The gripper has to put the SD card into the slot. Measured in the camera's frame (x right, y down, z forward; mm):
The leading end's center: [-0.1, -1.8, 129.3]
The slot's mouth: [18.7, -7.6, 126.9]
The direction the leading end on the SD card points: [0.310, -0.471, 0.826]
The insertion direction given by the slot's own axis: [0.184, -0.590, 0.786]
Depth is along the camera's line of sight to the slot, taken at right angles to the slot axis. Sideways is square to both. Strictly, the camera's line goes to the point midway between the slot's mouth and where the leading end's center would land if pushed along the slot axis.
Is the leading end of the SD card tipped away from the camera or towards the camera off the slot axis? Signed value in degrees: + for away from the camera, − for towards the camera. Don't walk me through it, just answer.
5.8

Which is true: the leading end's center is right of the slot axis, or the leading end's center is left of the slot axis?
left

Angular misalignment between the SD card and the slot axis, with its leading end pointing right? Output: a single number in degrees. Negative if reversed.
8.4

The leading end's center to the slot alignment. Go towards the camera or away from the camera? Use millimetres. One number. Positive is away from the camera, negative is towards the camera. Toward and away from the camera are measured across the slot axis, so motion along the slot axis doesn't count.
-8.6
